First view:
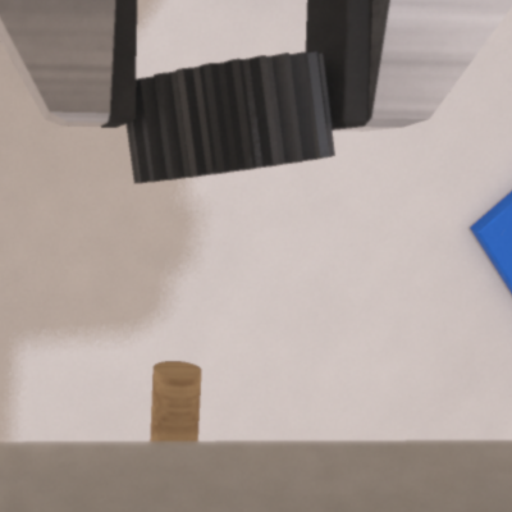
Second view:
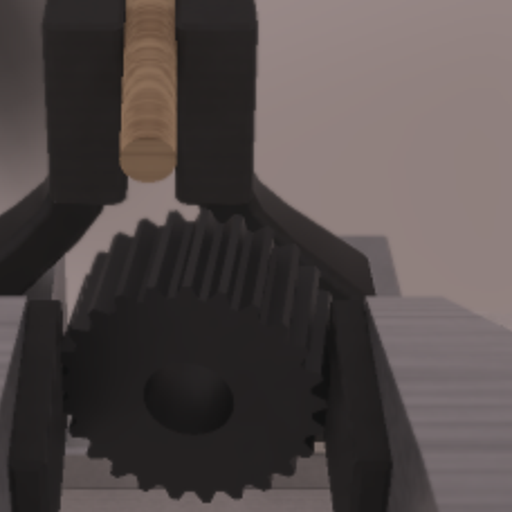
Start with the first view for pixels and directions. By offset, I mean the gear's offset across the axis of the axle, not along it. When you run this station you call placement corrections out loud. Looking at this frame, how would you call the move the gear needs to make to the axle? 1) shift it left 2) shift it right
1

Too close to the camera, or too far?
Too far.

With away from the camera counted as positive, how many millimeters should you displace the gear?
-1 mm

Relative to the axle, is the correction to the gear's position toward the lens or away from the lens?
Toward the lens

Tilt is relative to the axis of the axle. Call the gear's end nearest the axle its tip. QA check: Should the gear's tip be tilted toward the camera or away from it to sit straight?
The tip should be tilted 4.4° away from the camera.

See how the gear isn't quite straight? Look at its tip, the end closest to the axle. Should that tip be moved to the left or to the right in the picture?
Left

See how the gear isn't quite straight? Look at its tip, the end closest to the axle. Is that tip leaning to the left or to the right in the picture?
Right

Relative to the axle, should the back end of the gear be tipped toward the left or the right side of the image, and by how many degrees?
Toward the right side, 10.2 degrees
